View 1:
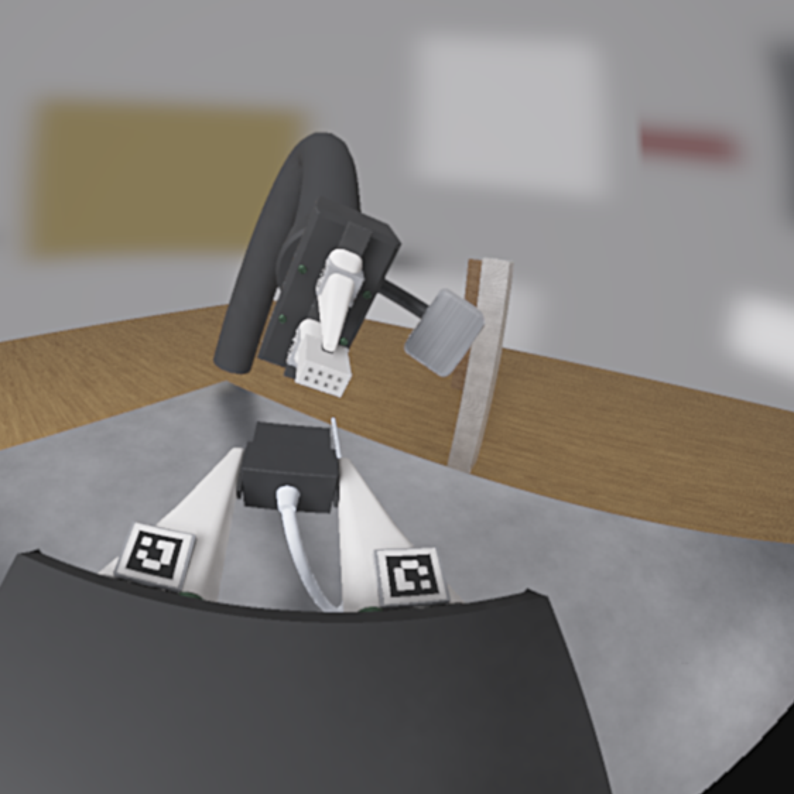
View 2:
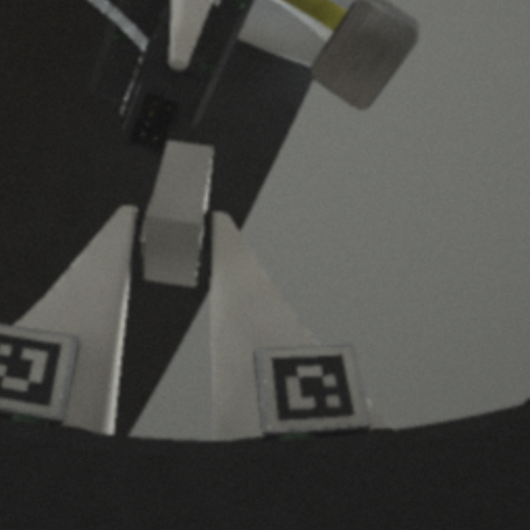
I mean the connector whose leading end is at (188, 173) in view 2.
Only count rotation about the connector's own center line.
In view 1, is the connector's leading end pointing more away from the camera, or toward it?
Toward
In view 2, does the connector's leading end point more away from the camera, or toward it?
Away
